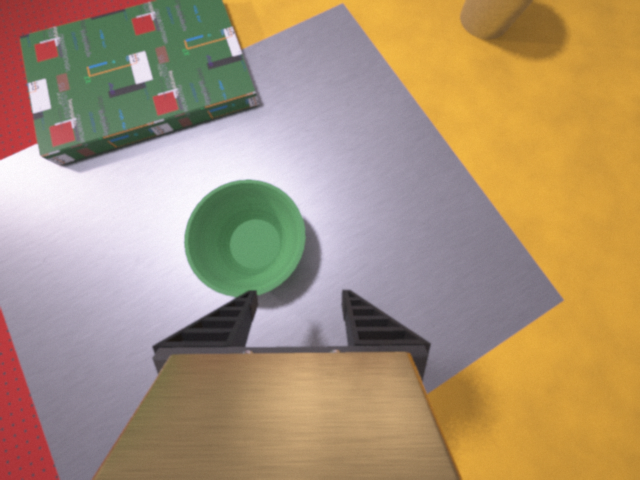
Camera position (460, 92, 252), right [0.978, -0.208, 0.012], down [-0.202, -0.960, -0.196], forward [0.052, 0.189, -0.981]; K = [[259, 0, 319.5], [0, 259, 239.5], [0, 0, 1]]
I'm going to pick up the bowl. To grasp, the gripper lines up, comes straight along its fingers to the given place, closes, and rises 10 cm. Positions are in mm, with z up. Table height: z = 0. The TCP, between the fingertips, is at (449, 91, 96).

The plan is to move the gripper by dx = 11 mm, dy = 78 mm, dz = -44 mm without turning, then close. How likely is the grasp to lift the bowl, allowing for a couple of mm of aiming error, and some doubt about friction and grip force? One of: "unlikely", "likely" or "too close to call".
unlikely
